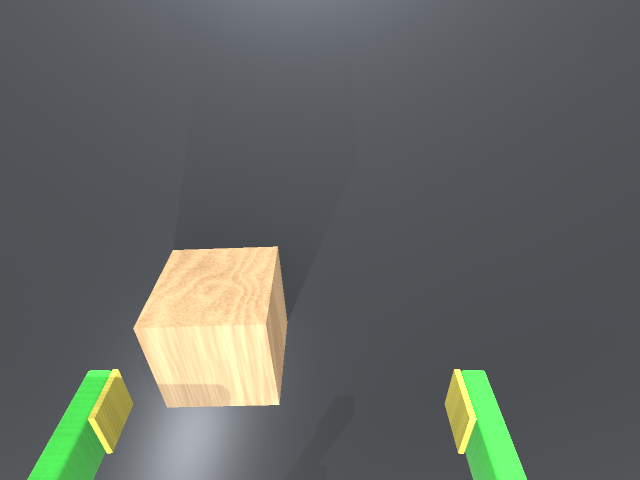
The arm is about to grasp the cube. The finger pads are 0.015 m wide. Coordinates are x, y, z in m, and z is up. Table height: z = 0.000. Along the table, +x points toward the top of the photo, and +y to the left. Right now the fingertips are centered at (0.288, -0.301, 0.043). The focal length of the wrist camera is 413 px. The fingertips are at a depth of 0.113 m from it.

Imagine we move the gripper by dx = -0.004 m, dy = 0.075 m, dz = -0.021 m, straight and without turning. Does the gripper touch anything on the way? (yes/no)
yes

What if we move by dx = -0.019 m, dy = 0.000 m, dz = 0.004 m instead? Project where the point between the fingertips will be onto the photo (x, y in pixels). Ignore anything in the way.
(289, 440)

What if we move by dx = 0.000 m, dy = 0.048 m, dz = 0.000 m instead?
(111, 385)
